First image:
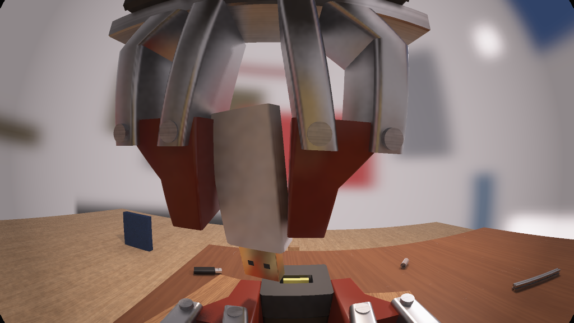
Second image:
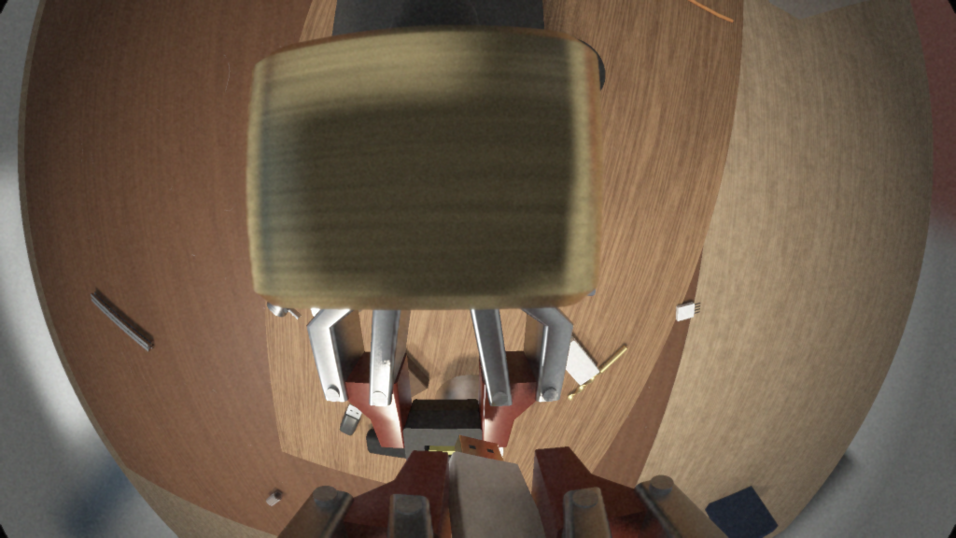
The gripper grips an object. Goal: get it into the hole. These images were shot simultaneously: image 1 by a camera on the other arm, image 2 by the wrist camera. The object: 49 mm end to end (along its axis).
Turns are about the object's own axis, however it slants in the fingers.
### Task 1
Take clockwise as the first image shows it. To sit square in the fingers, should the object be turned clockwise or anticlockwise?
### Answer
Anticlockwise
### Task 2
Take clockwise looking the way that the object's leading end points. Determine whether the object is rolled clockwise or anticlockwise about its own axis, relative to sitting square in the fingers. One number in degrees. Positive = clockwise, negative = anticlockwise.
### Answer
20
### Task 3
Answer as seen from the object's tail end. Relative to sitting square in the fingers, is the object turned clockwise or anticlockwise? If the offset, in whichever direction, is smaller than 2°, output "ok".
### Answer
Clockwise
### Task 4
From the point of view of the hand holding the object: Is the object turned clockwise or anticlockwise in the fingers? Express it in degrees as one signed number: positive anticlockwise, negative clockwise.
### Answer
-20
